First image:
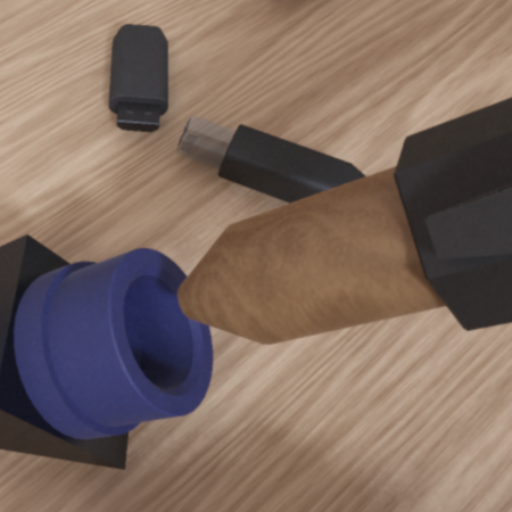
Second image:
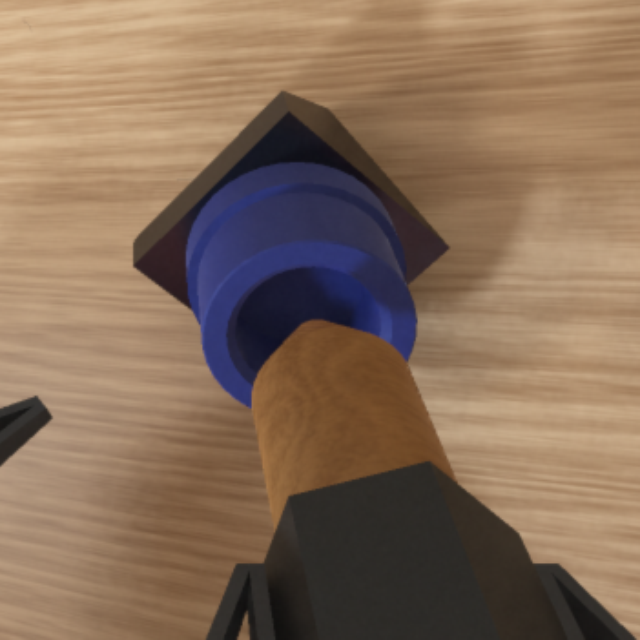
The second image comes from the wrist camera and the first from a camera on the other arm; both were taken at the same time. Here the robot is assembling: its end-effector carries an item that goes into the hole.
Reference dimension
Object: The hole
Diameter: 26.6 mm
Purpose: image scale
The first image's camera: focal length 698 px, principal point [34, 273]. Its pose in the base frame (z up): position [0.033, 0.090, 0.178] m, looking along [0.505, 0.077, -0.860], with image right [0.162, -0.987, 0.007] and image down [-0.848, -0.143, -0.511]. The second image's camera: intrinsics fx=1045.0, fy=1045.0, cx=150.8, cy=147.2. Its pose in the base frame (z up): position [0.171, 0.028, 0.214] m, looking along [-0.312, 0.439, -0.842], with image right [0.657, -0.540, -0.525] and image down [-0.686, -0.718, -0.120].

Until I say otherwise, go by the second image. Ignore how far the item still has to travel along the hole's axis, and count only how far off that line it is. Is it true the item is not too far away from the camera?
Yes
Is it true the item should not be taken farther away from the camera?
No
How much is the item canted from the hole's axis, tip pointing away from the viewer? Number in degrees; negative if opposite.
-0.7
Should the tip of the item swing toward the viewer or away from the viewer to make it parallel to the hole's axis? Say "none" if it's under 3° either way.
none
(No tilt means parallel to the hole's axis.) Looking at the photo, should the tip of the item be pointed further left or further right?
It should be pointed further right.
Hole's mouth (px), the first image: [165, 329]
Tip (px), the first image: [188, 301]
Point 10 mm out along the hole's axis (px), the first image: [203, 319]
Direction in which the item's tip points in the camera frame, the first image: [-0.71, 0.27, 0.65]
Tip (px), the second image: [315, 339]
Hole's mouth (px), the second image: [309, 334]
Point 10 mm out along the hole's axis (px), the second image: [317, 368]
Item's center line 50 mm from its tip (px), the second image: [383, 567]
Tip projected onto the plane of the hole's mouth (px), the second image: [308, 312]
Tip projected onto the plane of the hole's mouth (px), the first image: [157, 310]
